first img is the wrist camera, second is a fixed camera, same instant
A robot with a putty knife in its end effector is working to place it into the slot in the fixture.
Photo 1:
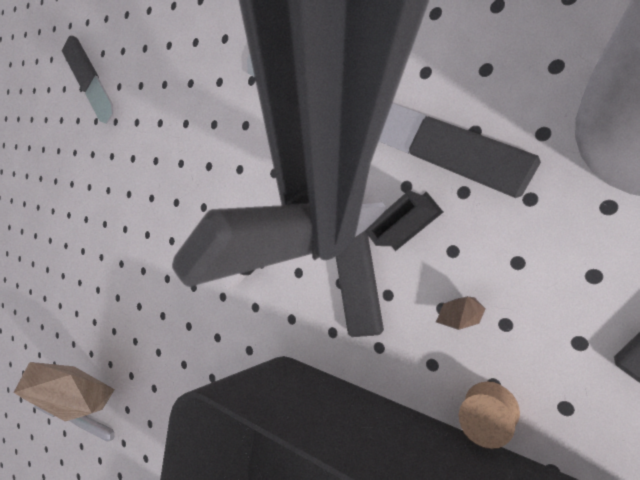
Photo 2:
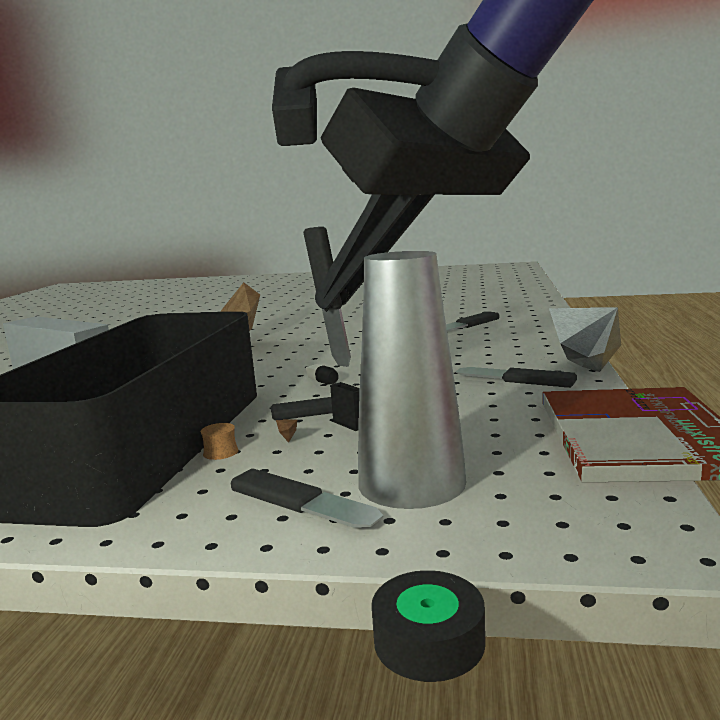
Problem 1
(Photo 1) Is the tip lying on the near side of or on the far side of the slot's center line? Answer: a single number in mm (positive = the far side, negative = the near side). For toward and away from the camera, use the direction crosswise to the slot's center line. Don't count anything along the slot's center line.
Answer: 2.0

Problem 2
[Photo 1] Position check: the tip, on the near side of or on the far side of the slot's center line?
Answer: far side

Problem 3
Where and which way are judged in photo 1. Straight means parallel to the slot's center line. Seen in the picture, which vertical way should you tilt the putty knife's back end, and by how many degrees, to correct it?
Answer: Up, 7°

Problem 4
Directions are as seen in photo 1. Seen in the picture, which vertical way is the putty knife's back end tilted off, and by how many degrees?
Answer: Down, 7°

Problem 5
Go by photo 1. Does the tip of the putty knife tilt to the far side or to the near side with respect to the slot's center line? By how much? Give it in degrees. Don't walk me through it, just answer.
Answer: far side, 2°

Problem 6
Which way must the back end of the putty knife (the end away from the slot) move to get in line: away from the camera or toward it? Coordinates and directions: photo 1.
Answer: Away from the camera

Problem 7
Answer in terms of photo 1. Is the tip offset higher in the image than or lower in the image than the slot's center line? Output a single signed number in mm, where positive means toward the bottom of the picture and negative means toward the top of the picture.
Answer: 2.0

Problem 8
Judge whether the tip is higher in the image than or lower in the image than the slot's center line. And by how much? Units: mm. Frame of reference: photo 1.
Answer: lower, 2.0 mm

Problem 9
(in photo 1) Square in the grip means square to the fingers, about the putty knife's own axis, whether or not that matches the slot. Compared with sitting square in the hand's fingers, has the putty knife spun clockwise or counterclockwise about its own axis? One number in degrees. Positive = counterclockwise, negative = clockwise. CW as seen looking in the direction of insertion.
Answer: -8
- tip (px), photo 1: (373, 219)
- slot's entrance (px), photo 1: (391, 218)
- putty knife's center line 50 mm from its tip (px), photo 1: (318, 229)
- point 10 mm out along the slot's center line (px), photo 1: (384, 217)
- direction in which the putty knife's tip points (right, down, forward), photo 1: [0.49, -0.12, 0.86]
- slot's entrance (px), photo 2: (346, 387)
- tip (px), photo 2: (343, 365)
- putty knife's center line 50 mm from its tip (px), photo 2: (330, 302)
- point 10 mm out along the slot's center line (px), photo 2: (345, 374)
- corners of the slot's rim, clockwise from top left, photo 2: (335, 385), (340, 383), (359, 389), (353, 391)
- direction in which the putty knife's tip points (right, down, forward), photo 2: [0.19, 0.94, 0.28]
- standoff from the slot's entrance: 16.6 mm
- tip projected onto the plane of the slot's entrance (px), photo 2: (344, 386)
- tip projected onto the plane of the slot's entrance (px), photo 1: (387, 222)

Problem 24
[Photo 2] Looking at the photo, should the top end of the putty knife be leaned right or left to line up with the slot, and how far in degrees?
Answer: Right, 7°

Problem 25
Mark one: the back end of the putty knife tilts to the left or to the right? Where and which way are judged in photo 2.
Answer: left
